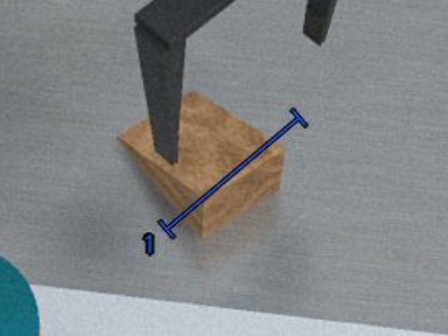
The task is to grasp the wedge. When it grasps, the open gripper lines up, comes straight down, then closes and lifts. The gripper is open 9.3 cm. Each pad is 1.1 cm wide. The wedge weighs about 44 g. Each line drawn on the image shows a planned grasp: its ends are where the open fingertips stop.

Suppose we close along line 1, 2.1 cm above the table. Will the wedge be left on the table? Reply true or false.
false
